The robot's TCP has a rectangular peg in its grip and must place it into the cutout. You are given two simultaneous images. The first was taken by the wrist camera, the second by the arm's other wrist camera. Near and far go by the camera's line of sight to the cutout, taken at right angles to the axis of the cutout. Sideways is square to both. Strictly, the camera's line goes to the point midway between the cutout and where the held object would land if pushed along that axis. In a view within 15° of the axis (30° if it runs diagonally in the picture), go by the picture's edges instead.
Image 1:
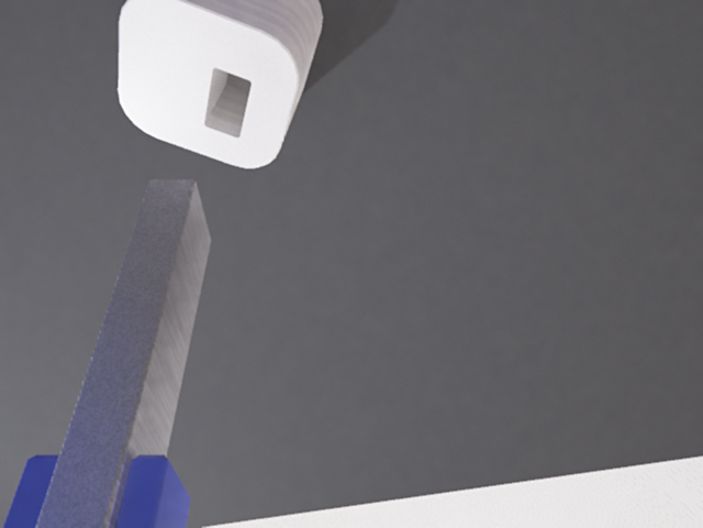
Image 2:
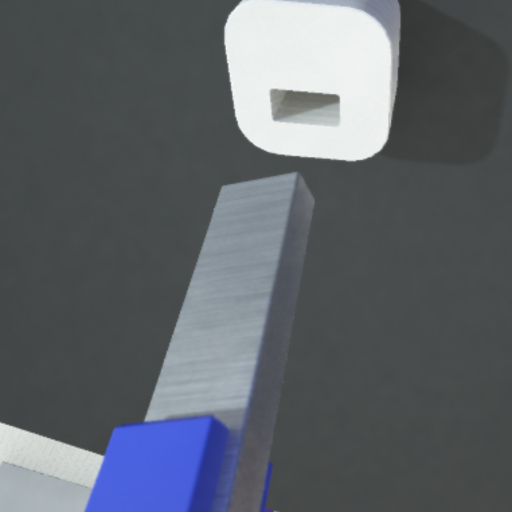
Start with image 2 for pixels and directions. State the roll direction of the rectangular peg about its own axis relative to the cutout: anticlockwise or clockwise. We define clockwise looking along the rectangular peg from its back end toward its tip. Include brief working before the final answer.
Across its tip, its midline runs from [235, 196] to [304, 184]
Matched to the cutout, that would run from [231, 188] to [307, 192]
So it's rolled about 18° anticlockwise
=> Anticlockwise
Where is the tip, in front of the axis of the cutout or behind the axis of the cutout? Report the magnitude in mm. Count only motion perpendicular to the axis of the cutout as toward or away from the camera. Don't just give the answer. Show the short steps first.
Image 2: tip at [269, 190], cutout at [305, 108]
Image 1: tip at [182, 209], cutout at [226, 104]
Let g be the gap along the axis, d the offset away from image 2's camera, and s the offset to the right in image 2
s ≈ -0.2 mm
In image 2 it looks 19.8 mm out along the axis: 0.5 g + 0.86 d = 19.8
In image 1 it looks 1.8 mm across the axis (right is positive): 0.98 d + 0.18 s = 1.8
Solving: g = 36.4 mm, d = 1.9 mm
=> 1.9 mm behind
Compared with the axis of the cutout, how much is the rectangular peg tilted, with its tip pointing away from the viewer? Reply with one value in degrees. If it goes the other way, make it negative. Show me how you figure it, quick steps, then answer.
If it were straight, the rectangular peg would be seen about 39° from end-on
It's seen about 46° from end-on
Its back end leans 46 - 39 = 7° away from the viewer, so its tip points toward the viewer
=> -7
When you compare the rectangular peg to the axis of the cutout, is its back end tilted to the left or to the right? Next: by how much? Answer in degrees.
6° right
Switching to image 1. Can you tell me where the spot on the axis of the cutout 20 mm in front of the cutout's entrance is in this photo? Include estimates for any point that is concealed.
[200, 155]
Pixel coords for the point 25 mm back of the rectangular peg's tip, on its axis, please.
[157, 303]
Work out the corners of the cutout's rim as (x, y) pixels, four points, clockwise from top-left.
[213, 66], [252, 81], [239, 139], [203, 126]
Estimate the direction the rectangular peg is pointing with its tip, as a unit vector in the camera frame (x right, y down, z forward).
[0.00, -0.76, 0.65]
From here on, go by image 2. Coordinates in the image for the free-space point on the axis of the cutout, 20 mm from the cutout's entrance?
[289, 146]
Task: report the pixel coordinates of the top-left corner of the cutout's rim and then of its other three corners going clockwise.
[268, 88], [339, 94], [340, 127], [272, 121]
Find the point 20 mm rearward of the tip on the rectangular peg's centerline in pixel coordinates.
[251, 261]
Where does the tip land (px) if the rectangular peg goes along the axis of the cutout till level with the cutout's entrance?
[302, 113]
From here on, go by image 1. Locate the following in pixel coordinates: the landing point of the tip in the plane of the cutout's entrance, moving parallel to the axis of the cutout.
[232, 109]
